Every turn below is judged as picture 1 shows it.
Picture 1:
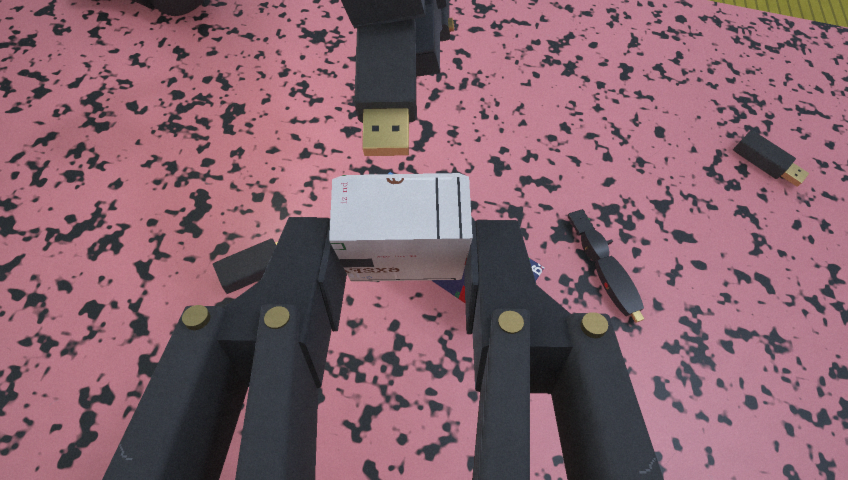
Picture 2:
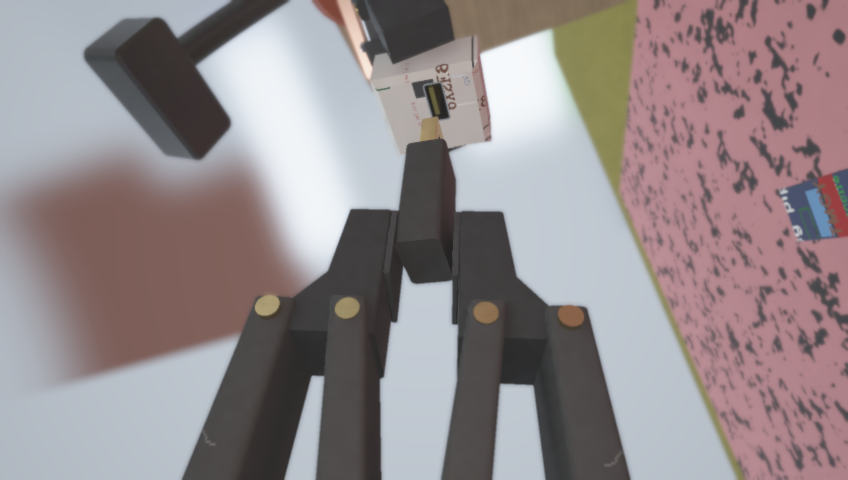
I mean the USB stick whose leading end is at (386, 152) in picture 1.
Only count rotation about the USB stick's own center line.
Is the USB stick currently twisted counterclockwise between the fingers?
No
